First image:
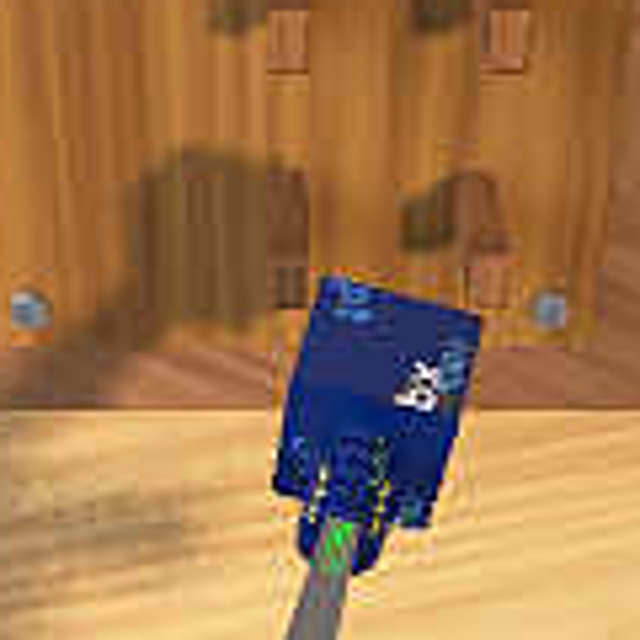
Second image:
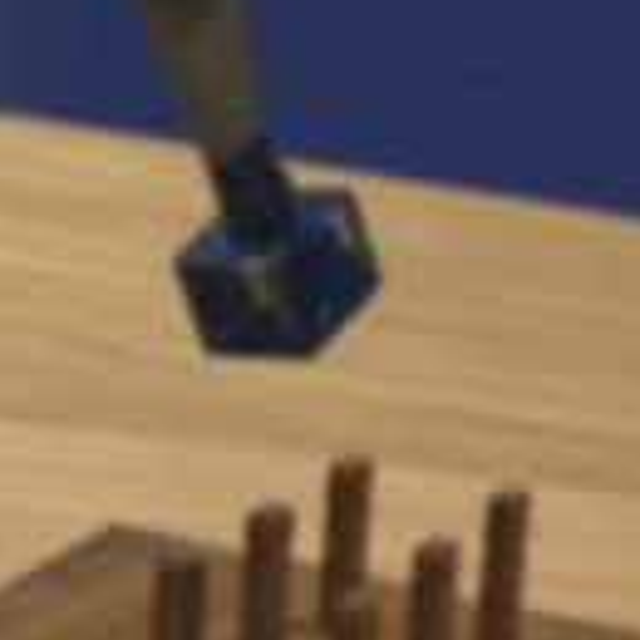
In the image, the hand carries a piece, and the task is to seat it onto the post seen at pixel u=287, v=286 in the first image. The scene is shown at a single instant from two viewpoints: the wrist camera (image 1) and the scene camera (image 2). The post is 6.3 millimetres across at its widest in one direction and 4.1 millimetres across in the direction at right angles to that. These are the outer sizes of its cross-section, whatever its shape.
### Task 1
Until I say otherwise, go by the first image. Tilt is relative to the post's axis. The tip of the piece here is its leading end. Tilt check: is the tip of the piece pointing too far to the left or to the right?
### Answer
right
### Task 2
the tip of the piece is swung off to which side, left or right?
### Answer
right
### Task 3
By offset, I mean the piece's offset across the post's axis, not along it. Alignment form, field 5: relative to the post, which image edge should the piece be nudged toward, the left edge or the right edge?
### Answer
Left edge
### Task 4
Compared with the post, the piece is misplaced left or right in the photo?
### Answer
Right
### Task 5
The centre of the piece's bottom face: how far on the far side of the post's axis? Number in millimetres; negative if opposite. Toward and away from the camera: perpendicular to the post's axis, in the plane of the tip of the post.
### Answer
-6.5
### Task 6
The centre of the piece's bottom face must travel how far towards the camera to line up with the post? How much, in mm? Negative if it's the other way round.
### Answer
-6.5
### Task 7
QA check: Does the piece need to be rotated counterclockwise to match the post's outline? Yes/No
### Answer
Yes
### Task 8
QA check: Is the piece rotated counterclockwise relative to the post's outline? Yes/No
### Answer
No
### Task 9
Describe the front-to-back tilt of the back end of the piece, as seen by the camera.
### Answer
Leaning away from the camera
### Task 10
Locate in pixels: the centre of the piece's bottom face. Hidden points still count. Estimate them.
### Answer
(389, 356)
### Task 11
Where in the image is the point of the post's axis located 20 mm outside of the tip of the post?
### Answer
(289, 380)
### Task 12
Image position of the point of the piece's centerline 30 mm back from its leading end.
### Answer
(317, 621)
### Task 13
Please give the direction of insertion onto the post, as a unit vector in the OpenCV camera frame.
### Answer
[0.00, -0.67, 0.74]
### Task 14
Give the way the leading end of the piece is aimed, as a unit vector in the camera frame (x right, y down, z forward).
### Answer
[0.23, -0.86, 0.45]
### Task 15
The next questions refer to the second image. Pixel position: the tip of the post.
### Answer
(181, 561)
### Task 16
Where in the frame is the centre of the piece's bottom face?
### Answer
(295, 320)
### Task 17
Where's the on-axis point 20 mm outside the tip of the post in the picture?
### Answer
(190, 390)
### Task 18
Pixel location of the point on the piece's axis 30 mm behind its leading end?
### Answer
(212, 76)
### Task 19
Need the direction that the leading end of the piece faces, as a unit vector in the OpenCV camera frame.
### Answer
[0.21, 0.76, 0.62]
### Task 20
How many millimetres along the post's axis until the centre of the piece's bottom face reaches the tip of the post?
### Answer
28.3 mm
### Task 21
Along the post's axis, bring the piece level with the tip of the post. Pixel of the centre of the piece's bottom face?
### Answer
(279, 560)
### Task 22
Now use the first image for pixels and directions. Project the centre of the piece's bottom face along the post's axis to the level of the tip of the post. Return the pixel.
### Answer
(375, 222)
